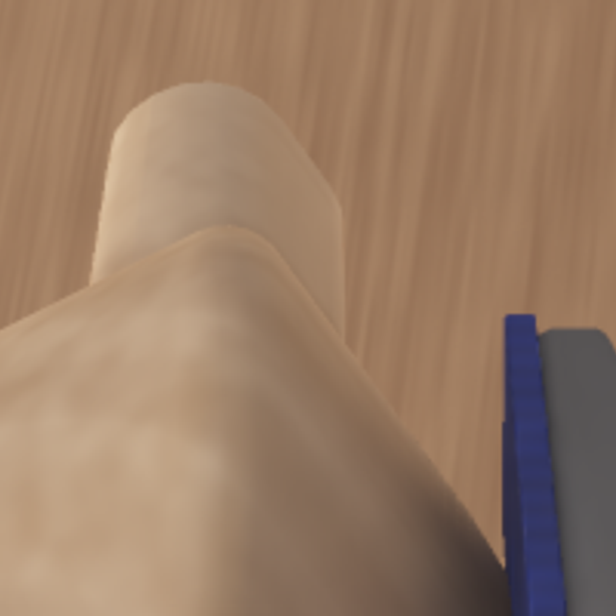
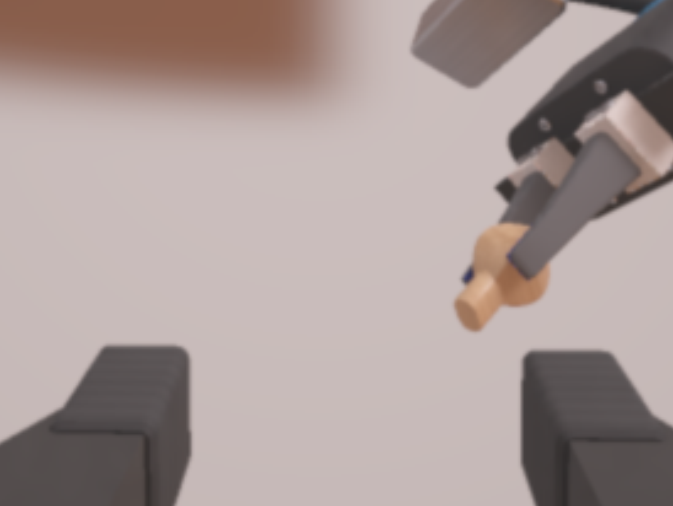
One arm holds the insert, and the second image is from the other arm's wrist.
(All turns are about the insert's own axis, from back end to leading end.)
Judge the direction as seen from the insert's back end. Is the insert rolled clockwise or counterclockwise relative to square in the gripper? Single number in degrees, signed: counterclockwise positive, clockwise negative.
30.0
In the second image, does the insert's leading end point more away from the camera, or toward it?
toward
